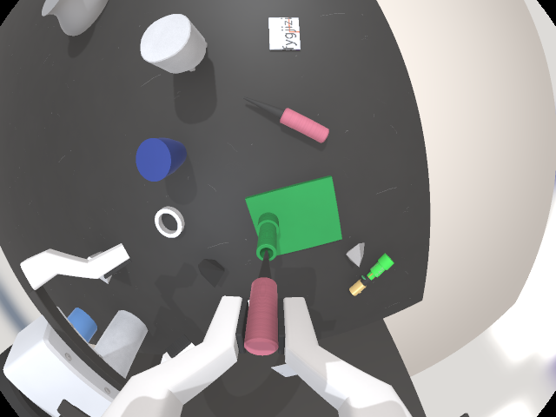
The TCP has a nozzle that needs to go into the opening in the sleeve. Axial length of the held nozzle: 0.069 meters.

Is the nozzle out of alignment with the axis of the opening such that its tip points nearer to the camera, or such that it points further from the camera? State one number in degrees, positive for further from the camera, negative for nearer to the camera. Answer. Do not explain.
0
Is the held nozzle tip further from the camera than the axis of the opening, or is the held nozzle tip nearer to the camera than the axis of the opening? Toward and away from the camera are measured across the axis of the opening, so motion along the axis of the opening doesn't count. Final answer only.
nearer
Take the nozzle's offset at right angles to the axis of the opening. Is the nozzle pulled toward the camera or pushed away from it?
pulled
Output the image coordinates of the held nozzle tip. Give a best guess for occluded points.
[266, 251]
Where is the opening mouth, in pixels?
[266, 253]
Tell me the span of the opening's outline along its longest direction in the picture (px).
14
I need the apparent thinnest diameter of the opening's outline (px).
11
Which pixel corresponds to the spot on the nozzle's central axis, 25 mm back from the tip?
[264, 276]
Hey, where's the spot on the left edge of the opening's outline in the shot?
[259, 252]
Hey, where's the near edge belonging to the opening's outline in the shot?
[266, 247]
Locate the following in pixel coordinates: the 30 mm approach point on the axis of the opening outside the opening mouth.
[264, 284]
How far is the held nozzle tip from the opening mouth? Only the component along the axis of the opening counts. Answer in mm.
0.4 mm
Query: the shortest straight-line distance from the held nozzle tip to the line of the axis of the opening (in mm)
1.8
